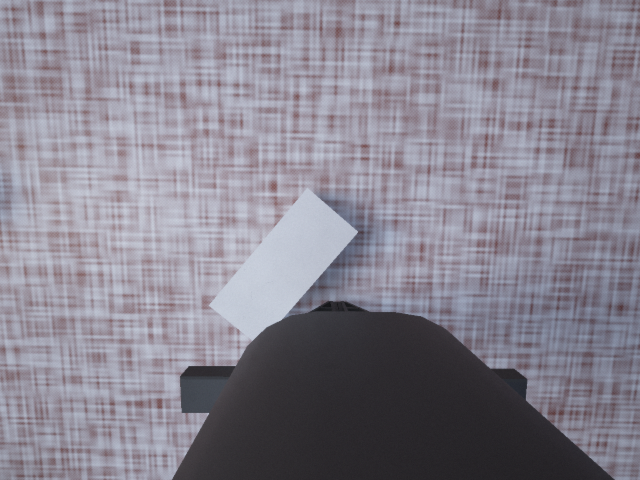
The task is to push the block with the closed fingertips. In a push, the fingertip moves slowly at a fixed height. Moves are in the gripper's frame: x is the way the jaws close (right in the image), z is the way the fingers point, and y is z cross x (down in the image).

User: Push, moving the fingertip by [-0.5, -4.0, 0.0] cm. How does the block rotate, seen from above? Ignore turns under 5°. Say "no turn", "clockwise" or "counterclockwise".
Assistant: counterclockwise

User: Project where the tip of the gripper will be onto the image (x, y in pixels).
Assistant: [328, 236]

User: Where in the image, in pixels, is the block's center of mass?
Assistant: [284, 265]
